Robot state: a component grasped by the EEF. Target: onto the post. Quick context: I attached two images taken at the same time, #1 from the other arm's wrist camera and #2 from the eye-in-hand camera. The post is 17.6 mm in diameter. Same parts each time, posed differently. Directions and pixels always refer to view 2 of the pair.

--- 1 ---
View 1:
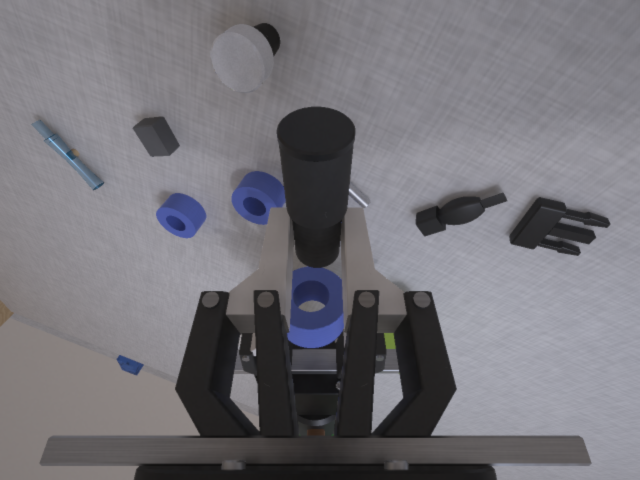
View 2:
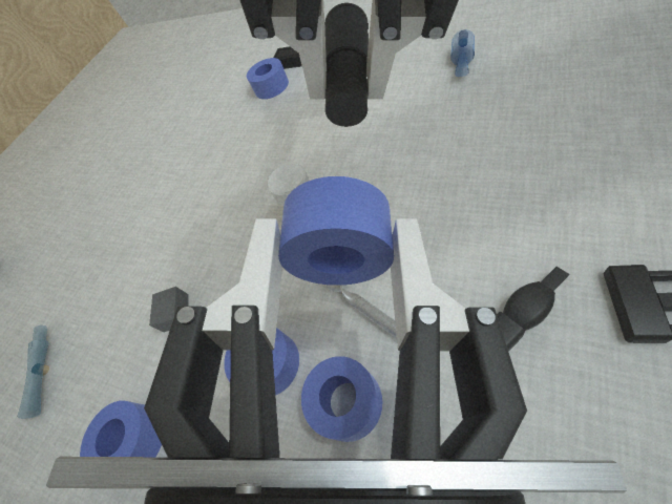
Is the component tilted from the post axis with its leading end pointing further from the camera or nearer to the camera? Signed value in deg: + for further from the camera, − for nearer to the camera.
5.6

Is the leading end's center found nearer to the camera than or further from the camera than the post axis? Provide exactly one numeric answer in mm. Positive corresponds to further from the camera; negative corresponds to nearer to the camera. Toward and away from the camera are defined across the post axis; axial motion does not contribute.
3.2

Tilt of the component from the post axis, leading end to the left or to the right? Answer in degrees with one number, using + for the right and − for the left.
-0.4

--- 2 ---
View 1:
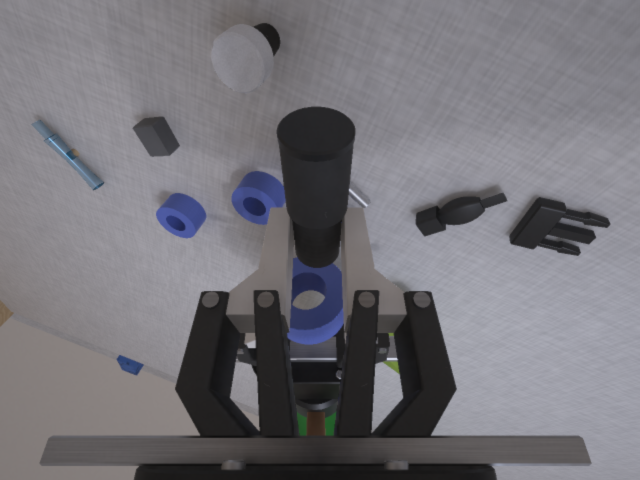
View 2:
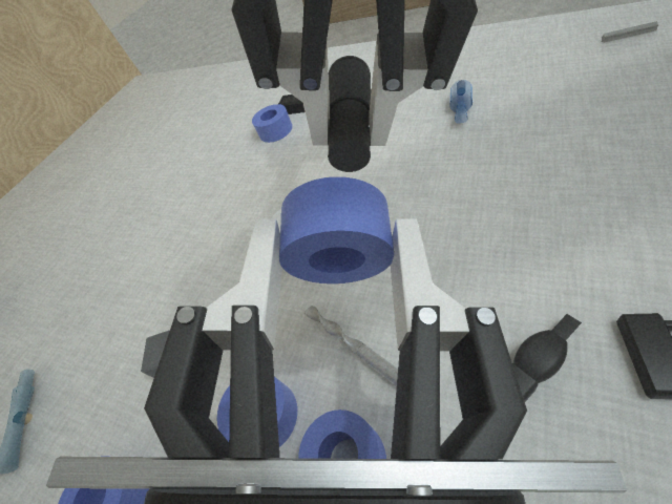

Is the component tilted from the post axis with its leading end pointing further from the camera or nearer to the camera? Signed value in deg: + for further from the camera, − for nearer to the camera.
-2.4

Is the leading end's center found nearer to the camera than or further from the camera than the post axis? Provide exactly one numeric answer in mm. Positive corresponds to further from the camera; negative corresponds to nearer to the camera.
-2.5

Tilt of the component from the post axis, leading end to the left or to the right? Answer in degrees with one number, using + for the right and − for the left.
-3.5

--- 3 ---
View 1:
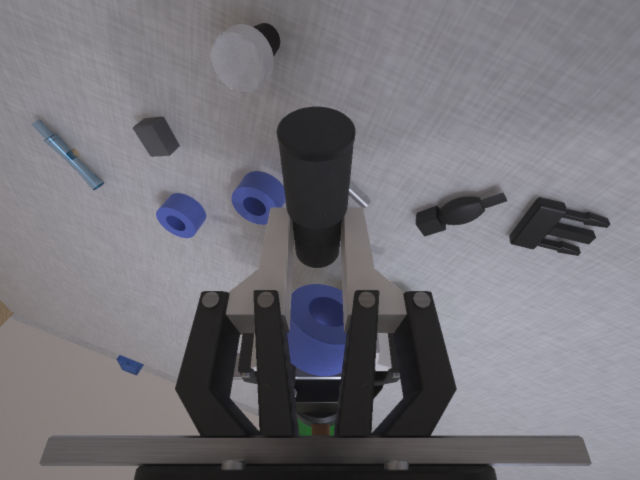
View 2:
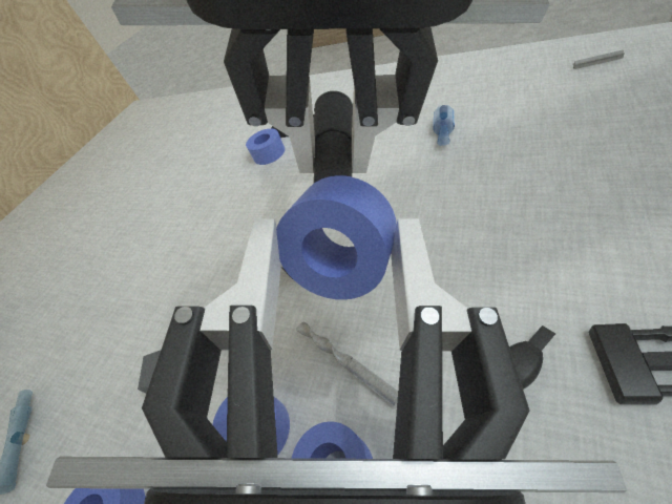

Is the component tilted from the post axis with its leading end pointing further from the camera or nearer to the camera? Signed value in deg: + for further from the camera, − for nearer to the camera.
23.2

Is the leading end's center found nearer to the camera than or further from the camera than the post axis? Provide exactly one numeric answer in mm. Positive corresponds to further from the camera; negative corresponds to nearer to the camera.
-11.8

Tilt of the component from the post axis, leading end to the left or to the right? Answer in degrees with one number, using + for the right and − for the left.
16.2

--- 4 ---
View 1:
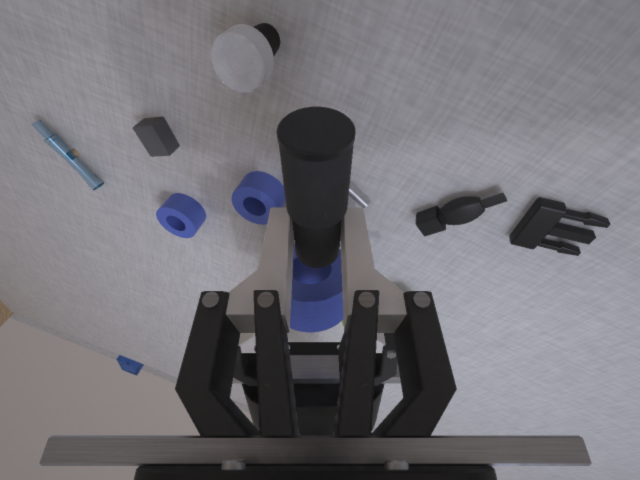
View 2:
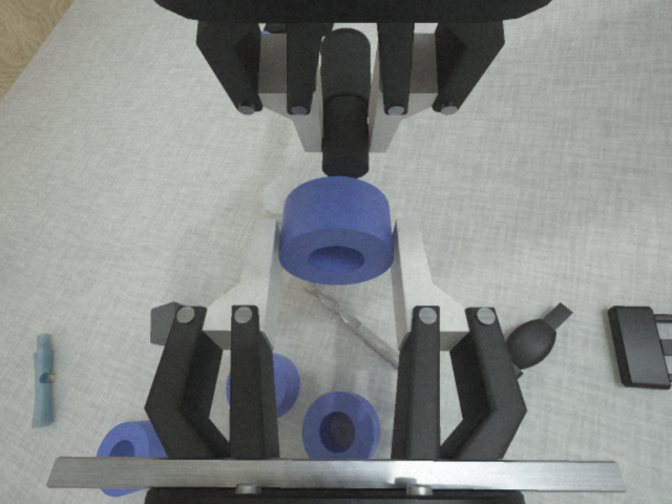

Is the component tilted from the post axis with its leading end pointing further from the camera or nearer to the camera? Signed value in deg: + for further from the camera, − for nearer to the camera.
14.5

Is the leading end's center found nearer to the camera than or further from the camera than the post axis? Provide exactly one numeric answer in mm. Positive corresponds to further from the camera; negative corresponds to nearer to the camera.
1.3

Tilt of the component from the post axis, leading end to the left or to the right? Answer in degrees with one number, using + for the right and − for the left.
-0.2

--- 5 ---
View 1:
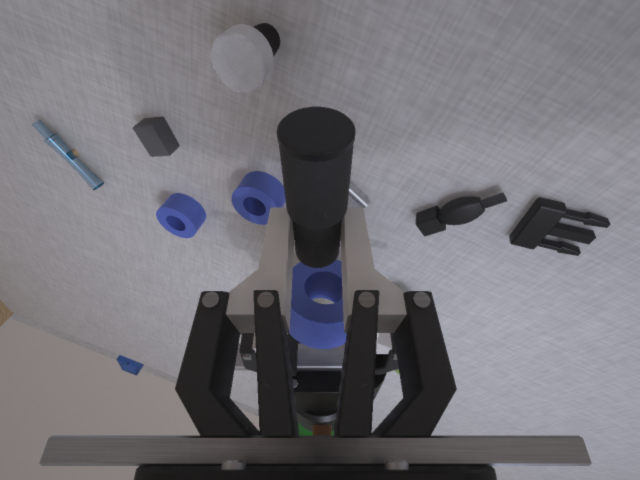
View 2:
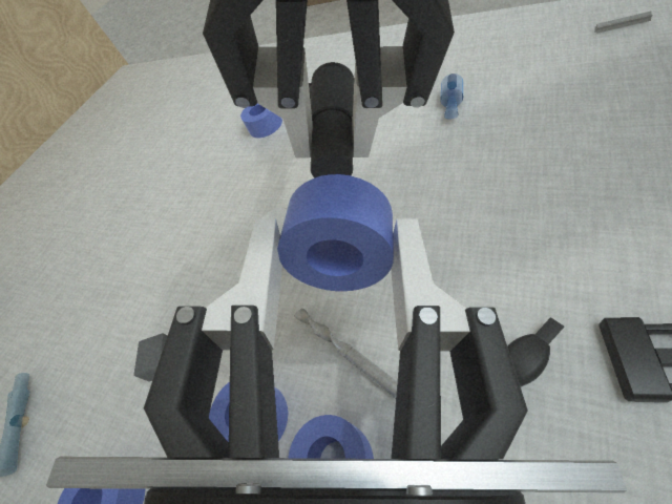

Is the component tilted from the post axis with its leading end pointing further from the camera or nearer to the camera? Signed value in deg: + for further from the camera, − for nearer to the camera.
11.1

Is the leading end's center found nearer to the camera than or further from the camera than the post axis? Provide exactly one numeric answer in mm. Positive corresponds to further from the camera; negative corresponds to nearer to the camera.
-3.6

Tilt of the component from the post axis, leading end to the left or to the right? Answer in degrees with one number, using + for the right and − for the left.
4.8
